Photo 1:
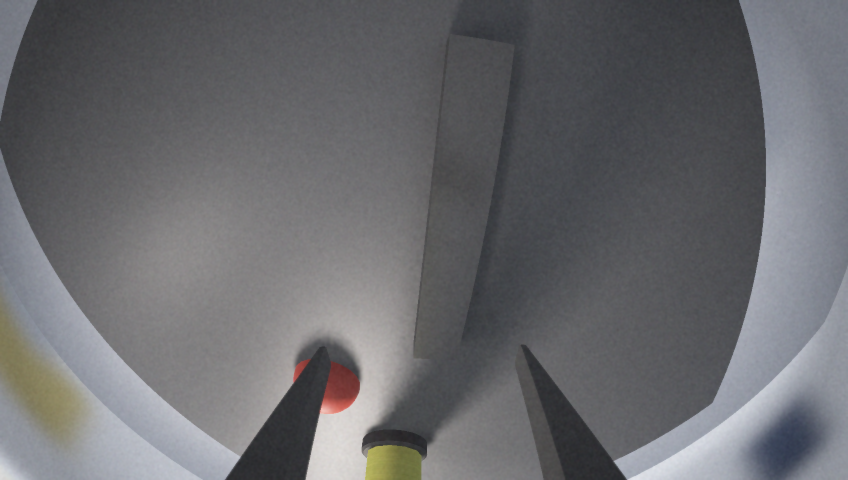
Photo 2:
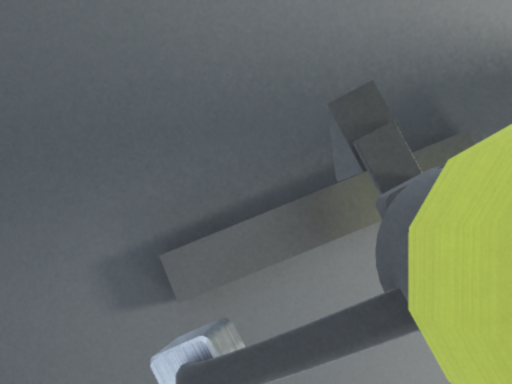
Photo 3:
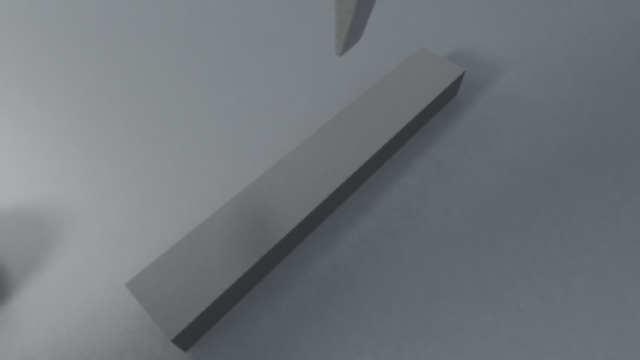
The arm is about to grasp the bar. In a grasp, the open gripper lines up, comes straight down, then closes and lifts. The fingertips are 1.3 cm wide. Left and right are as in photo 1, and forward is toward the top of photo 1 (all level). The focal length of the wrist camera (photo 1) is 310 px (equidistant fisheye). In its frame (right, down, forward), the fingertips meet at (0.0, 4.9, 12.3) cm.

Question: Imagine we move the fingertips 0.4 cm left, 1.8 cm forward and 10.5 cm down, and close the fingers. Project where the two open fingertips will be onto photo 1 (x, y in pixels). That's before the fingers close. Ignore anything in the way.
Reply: (355, 219) and (474, 218)

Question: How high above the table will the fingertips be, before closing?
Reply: 0.7 cm

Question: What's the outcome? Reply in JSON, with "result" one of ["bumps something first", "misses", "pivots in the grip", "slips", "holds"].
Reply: {"result": "bumps something first"}
